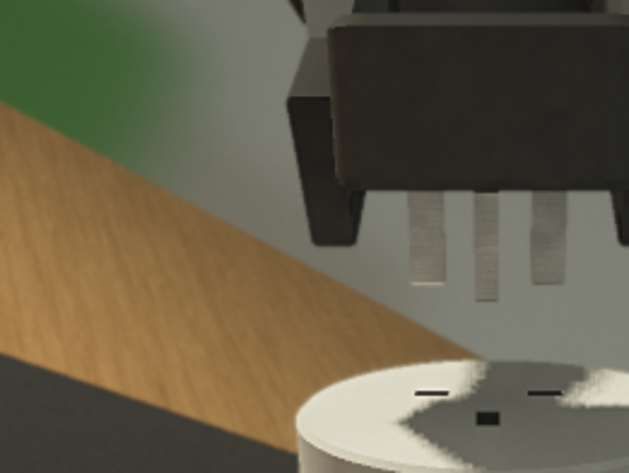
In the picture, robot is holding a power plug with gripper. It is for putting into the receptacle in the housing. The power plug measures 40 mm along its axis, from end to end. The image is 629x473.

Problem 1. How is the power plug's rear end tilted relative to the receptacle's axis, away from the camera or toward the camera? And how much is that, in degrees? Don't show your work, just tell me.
0°

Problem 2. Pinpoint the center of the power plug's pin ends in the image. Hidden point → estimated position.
(487, 291)

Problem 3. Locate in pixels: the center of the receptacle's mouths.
(488, 406)

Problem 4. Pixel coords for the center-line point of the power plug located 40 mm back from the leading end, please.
(486, 33)

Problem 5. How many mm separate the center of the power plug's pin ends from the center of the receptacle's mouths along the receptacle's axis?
21 mm

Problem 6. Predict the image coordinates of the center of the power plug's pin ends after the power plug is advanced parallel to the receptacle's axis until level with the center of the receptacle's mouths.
(488, 406)
